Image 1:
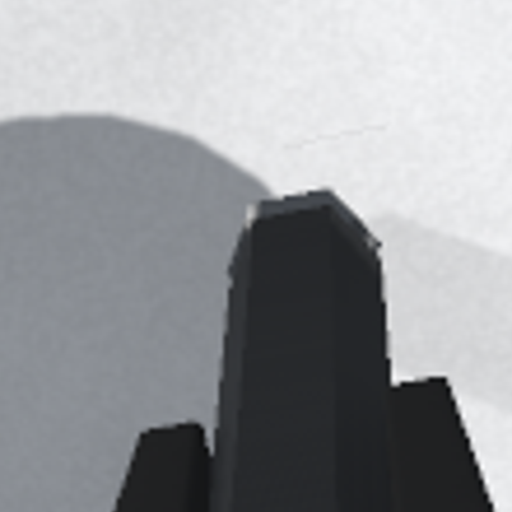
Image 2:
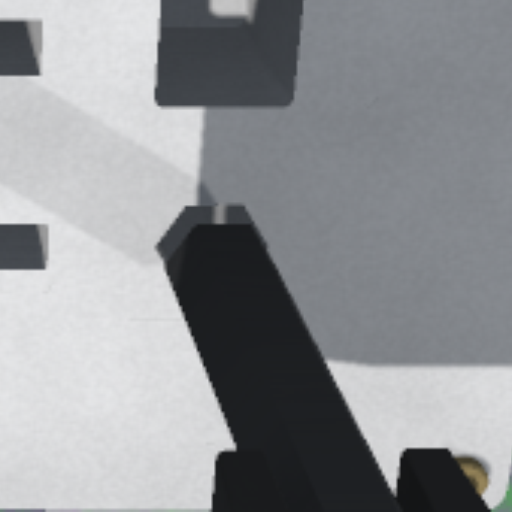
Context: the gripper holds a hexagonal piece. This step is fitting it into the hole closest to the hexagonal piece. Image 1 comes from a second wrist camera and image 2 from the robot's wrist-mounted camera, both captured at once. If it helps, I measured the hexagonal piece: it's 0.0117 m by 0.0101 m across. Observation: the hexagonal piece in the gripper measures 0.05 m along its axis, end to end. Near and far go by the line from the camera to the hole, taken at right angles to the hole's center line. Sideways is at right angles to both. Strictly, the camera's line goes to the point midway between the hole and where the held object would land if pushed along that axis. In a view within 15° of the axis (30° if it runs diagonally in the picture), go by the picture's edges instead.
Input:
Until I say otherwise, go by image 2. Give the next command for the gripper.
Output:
It's lined up and straight, so push it straight in.
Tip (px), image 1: (305, 273)
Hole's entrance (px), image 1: (304, 258)
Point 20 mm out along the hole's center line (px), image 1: (310, 361)
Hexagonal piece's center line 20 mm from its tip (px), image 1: (304, 380)
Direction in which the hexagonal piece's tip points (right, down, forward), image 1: [0.00, -0.34, 0.94]
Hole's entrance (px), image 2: (211, 247)
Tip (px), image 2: (219, 265)
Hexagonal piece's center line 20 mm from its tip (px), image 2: (282, 402)
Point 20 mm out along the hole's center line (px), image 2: (266, 377)
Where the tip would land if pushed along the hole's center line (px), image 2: (211, 247)
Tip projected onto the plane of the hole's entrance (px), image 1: (304, 259)
